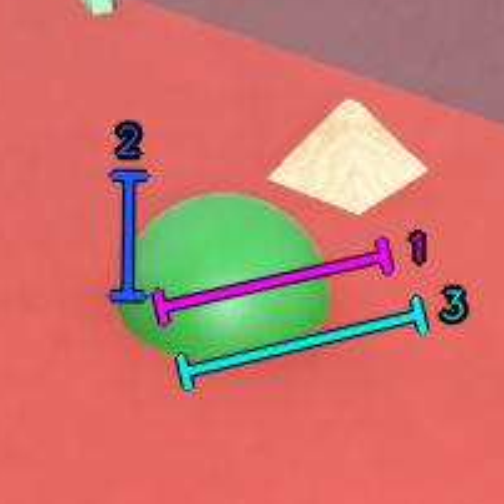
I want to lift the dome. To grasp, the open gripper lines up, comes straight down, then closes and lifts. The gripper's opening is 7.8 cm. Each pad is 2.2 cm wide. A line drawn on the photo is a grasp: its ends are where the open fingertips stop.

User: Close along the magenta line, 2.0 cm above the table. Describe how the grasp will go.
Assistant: It slips out of the fingers as they lift.
